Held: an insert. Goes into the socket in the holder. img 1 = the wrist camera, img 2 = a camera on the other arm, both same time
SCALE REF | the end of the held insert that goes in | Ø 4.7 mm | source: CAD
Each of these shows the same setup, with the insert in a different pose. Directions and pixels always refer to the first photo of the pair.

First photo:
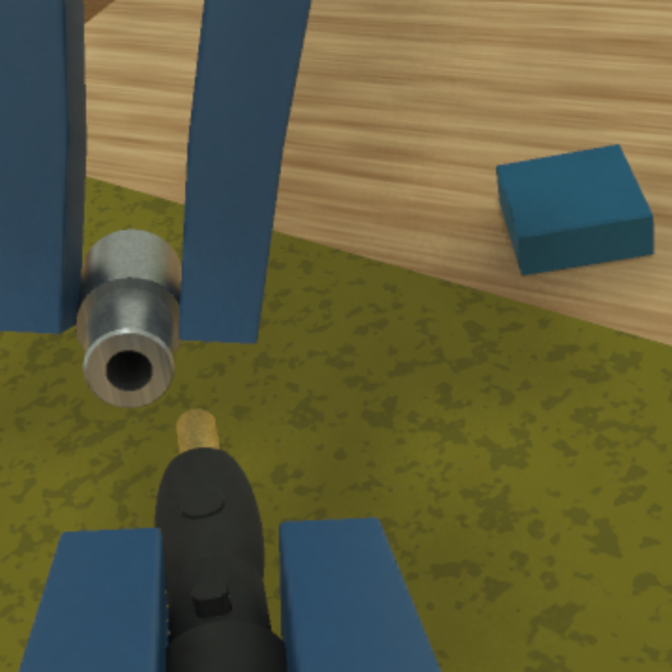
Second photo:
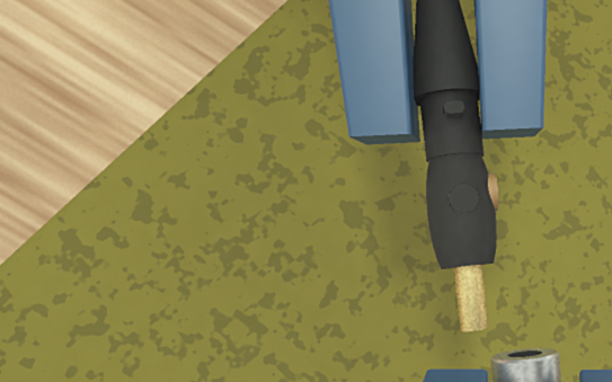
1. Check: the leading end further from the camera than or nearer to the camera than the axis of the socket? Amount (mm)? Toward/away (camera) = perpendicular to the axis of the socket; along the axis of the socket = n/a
further, 5.3 mm

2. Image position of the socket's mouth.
(129, 370)

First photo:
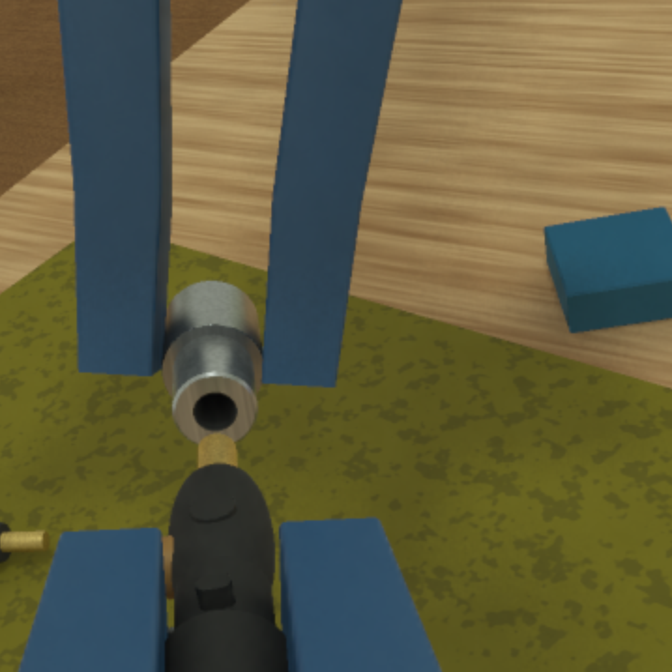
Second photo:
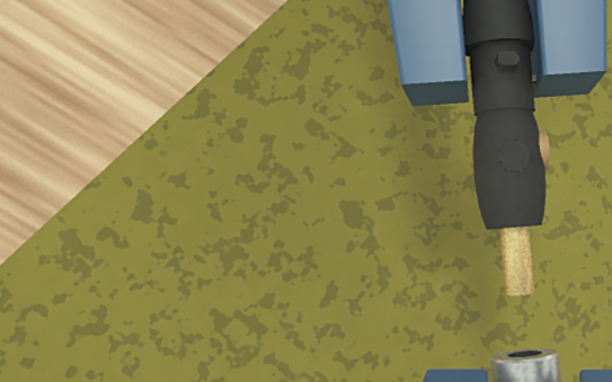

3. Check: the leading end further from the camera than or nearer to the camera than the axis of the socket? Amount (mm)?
0.0 mm

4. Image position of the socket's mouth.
(215, 411)

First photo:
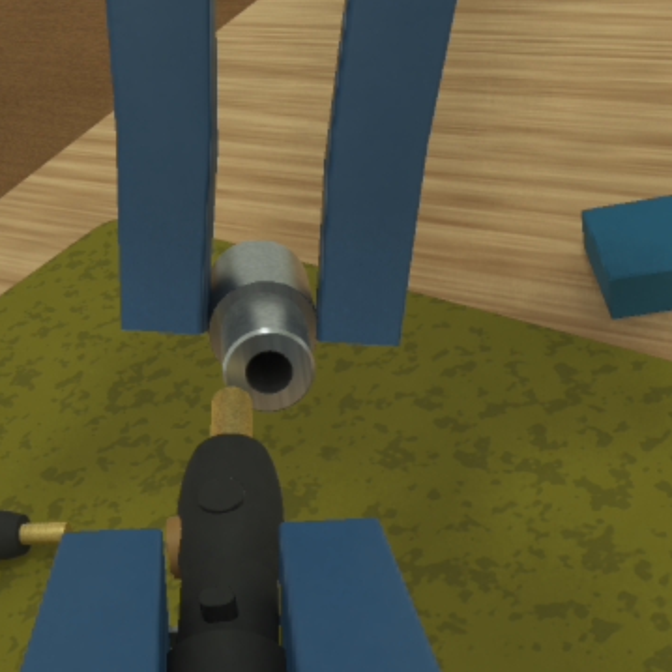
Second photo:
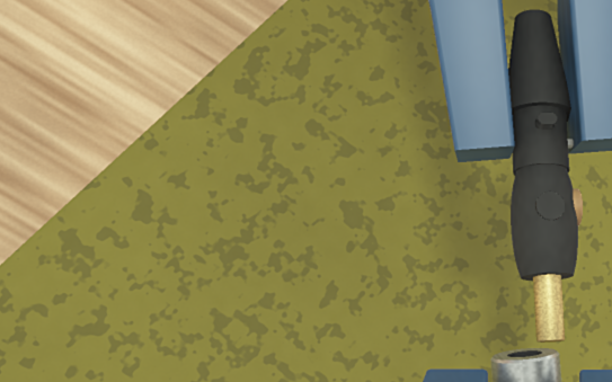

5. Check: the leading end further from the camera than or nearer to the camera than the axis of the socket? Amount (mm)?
further, 2.7 mm

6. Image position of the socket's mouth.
(269, 372)

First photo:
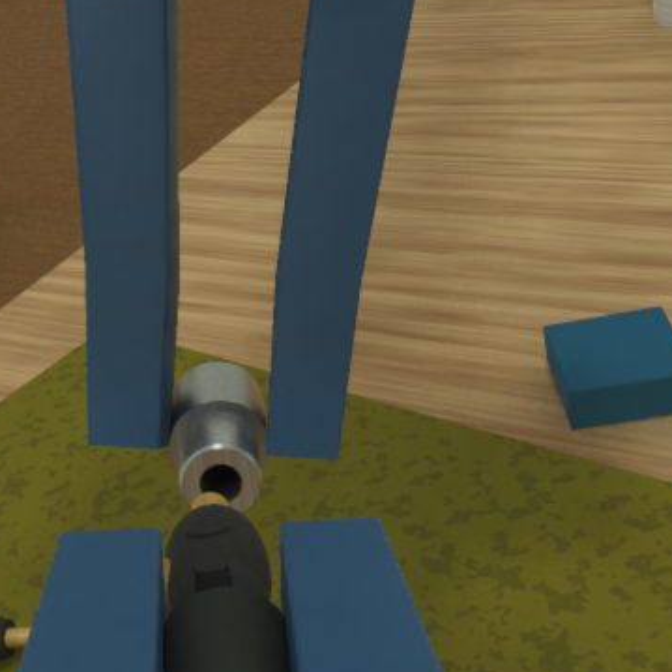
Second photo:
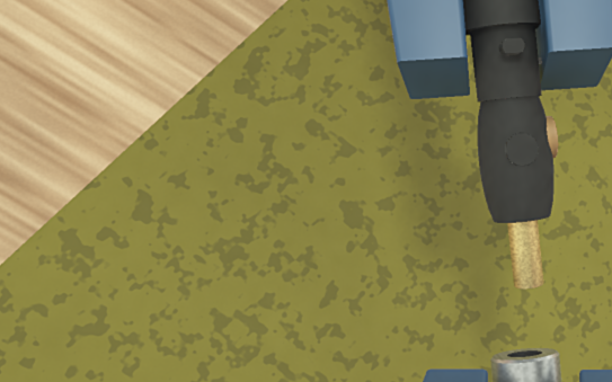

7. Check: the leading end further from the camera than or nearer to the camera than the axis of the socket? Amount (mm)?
nearer, 1.9 mm

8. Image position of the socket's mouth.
(220, 483)

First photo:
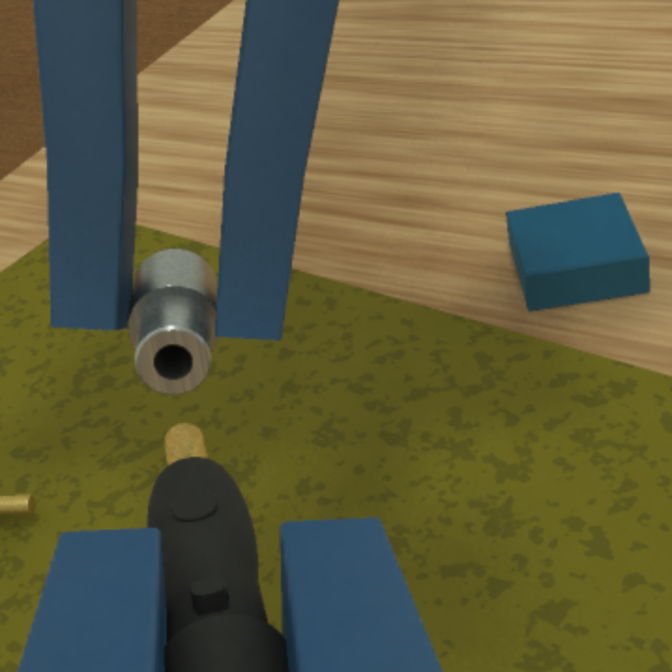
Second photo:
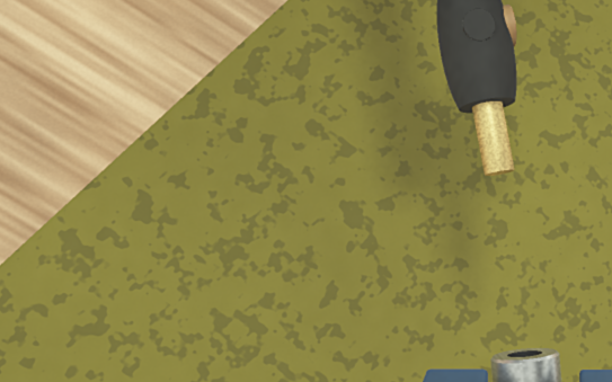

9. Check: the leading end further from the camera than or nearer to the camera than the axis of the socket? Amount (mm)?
nearer, 3.8 mm

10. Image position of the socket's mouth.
(173, 362)

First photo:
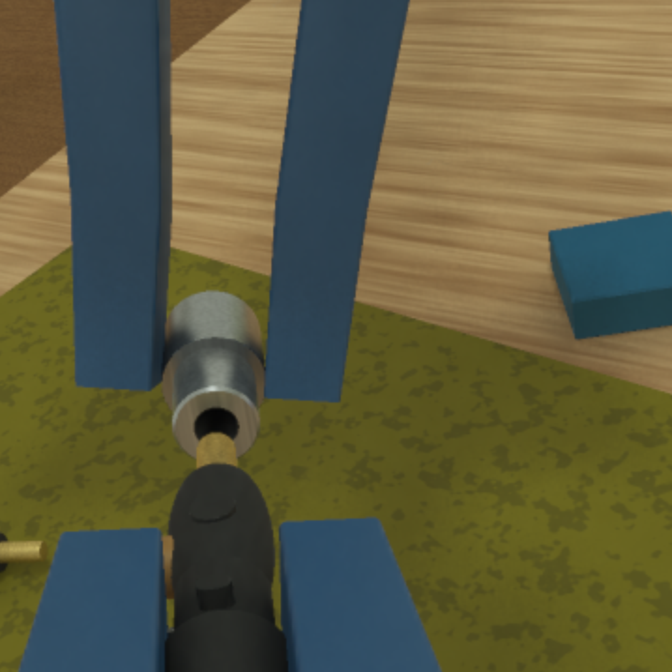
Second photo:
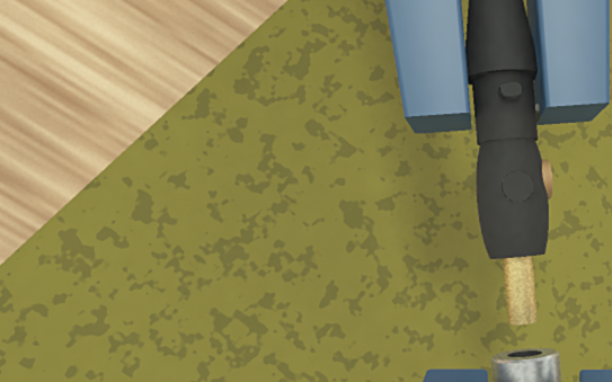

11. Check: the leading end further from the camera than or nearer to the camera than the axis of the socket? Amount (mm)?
further, 0.2 mm

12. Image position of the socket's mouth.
(216, 427)
